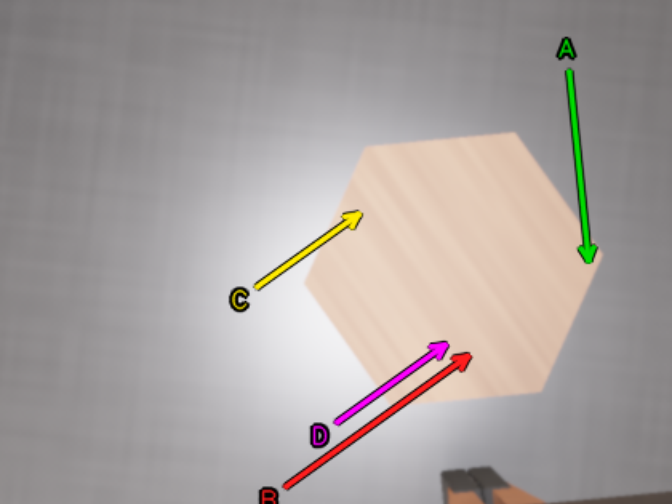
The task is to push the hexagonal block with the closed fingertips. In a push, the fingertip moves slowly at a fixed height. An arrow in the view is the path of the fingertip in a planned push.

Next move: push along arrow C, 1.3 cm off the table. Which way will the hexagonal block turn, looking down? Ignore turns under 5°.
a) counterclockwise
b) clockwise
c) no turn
b
